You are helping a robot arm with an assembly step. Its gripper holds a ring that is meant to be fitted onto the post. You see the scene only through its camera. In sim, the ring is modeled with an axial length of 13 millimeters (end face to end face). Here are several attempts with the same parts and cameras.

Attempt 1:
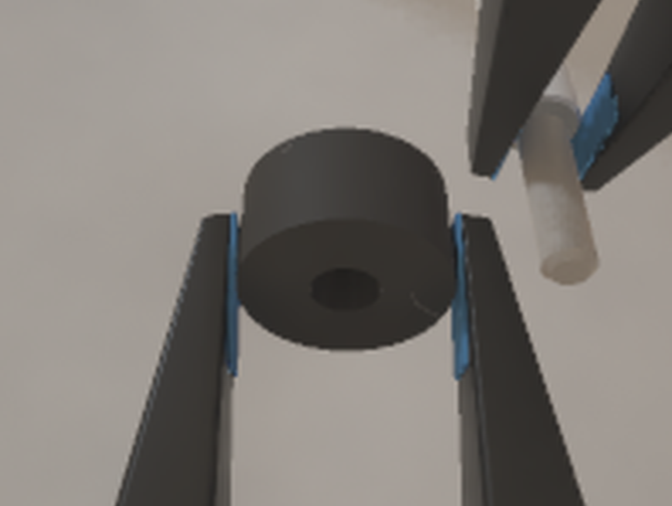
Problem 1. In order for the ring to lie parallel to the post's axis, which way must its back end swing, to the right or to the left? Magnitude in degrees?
0°
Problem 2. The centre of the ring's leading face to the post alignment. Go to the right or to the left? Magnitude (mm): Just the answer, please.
right, 25.2 mm
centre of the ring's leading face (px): [344, 198]
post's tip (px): [571, 272]
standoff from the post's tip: 0.9 mm

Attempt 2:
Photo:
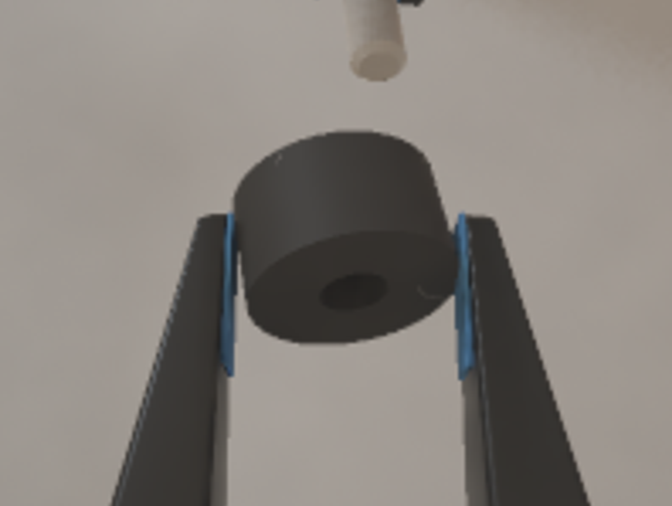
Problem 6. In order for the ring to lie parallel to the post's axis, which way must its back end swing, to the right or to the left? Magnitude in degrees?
left, 6°
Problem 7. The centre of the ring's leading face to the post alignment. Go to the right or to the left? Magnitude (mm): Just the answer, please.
right, 7.2 mm
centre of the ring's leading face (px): [332, 194]
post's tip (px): [379, 67]
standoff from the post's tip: 18.1 mm

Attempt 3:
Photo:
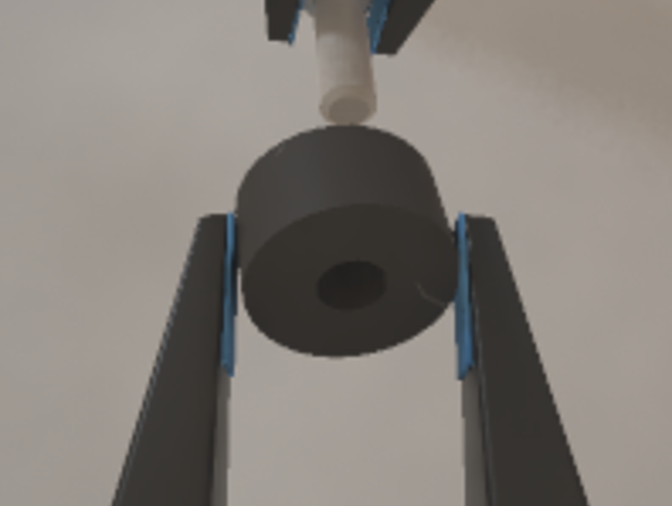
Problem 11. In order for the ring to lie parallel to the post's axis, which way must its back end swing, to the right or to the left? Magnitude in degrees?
left, 5°
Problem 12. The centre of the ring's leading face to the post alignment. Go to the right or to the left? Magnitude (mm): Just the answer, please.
right, 2.5 mm
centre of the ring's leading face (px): [335, 203]
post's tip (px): [348, 111]
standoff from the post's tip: 13.1 mm
